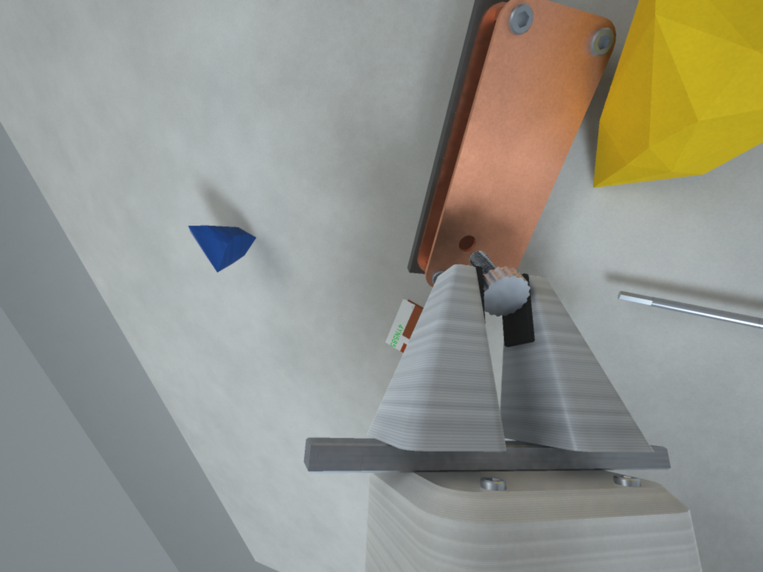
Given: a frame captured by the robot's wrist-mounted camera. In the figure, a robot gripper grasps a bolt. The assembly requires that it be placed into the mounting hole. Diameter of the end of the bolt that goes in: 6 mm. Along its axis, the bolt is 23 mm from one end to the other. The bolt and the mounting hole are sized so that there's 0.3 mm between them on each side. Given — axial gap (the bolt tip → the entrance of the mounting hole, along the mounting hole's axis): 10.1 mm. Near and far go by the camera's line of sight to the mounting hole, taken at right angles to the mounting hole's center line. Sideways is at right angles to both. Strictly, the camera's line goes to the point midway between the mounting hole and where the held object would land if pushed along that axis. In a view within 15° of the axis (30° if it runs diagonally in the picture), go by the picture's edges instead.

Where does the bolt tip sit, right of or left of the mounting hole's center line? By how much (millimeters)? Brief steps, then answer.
Tip at x=477, y=257, mounting hole at x=467, y=243
Gap along the axis ≈ 10.1 mm
Pushed straight in, it lands at x=467, y=245
Its miss has a component of 1.0 px left
Scale that way ≈ 2.82 px/mm
Offset = 1.0 / 2.82 = 0.4 mm
Final answer: Left, 0.4 mm
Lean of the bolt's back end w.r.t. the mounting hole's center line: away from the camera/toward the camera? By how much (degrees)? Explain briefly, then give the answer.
If it were straight, the bolt would be seen about 37° from end-on
It's seen about 37° from end-on
Its back end leans 37 - 37 = 0°
Final answer: 0°
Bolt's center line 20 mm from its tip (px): x=501, y=290
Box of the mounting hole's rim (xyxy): [458, 235, 475, 251]
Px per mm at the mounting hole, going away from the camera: 2.3
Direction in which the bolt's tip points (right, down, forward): [-0.12, -0.55, 0.82]
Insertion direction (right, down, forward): [-0.15, -0.53, 0.83]
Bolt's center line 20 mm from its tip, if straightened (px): x=503, y=289
